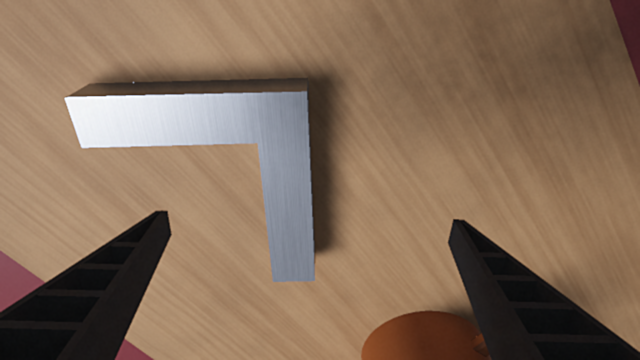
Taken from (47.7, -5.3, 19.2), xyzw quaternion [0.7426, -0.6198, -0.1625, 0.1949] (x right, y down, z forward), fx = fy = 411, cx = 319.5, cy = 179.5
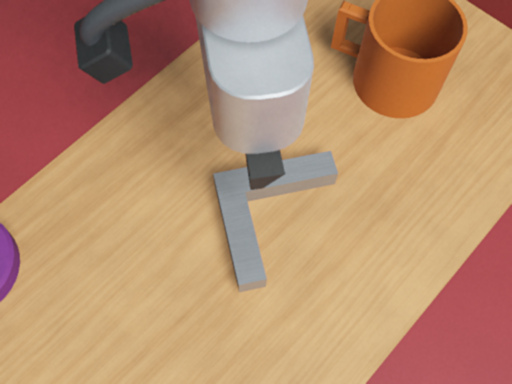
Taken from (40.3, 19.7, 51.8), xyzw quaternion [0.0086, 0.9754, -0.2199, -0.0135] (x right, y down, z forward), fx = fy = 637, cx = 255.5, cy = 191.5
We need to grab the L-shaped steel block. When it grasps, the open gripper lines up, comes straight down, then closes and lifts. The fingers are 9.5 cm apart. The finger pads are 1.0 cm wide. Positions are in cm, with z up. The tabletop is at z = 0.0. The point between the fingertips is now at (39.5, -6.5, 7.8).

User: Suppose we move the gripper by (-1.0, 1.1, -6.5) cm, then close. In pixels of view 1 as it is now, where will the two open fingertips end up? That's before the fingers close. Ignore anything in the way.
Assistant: (188, 157) and (384, 163)

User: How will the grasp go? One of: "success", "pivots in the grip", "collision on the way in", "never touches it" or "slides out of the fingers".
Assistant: success
